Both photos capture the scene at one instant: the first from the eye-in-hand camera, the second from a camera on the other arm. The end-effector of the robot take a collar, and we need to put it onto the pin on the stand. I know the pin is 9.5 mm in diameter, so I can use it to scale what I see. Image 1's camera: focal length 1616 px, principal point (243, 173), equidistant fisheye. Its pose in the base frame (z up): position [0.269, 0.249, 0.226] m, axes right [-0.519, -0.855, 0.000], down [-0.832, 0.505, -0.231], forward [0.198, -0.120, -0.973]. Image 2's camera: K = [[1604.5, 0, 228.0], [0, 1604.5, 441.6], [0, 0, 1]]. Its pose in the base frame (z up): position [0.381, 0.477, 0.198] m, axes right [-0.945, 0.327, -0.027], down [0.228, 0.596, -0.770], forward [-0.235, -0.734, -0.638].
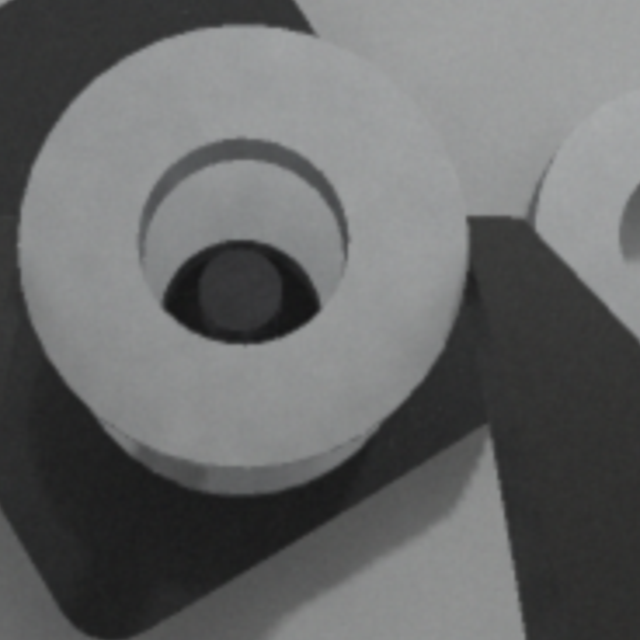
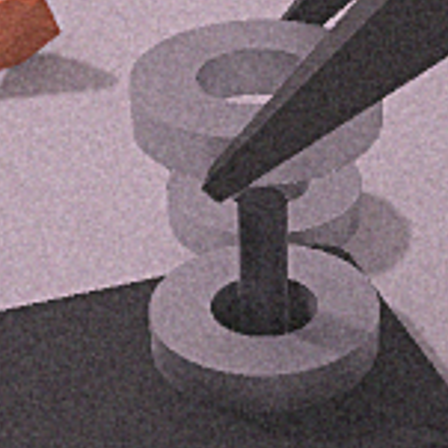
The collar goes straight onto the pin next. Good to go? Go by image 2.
Yes. It's lined up and straight, so push it straight on.
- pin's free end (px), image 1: (240, 289)
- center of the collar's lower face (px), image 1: (243, 257)
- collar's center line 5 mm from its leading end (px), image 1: (243, 248)
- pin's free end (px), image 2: (262, 200)
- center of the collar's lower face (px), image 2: (256, 121)
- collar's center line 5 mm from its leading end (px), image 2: (256, 96)
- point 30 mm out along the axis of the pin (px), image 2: (260, 50)
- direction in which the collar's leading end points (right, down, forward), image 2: [0.03, 0.77, 0.64]
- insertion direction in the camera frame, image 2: [0.03, 0.77, 0.64]
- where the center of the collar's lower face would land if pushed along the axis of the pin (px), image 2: (258, 199)
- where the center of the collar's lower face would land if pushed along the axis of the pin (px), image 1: (243, 282)
